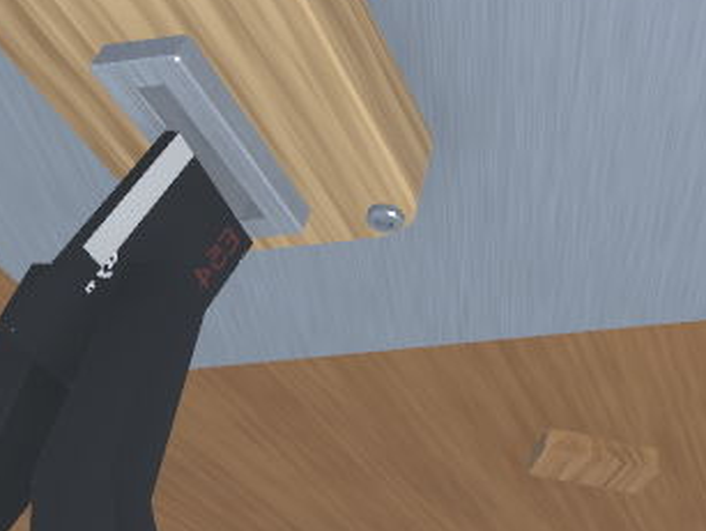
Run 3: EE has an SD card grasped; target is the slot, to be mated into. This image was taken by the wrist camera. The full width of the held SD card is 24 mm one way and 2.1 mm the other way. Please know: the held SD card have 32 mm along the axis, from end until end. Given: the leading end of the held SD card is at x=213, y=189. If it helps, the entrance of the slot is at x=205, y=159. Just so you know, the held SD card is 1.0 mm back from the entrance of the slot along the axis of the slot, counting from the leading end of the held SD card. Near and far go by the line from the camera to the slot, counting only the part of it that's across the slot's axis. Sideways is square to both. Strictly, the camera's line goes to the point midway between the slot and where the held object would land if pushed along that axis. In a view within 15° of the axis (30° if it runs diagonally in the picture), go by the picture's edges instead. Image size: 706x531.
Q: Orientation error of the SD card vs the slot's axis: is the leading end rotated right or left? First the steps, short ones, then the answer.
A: Leading end at x=213, y=189
30 mm back along its center line: x=75, y=368
If it were straight, that would be at x=129, y=367
The difference has a component of 49.5 px left
At about 9.44 px/mm, that's 49.5 / 9.44 = 5.2 mm
Its rear end leans asin(5.2 / 30) = 10° that way, so its leading end points right
So: right
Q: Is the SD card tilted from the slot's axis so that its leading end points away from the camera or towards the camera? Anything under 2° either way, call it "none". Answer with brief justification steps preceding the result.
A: If it were straight, the SD card would be seen about 52° from end-on
It's seen about 64° from end-on
Its rear end leans 64 - 52 = 12° away from the camera, so its leading end points towards the camera
So: towards
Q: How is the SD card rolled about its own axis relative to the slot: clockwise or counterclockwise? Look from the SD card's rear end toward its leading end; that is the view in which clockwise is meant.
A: clockwise
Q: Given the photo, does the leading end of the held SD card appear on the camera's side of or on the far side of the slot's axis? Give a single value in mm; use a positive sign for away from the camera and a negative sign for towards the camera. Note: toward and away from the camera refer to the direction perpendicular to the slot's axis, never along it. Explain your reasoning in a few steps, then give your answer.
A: Leading end at x=213, y=189, slot at x=205, y=159
Gap along the axis ≈ 1.0 mm
Pushed straight in, it lands at x=215, y=184
Its miss has a component of 19.9 px away from the camera
Scale that way ≈ 4.5 px/mm
Offset = 19.9 / 4.5 = 4.4 mm
So: 4.4
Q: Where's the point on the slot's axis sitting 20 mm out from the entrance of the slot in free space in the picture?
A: x=150, y=270
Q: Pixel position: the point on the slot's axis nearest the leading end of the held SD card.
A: x=203, y=164
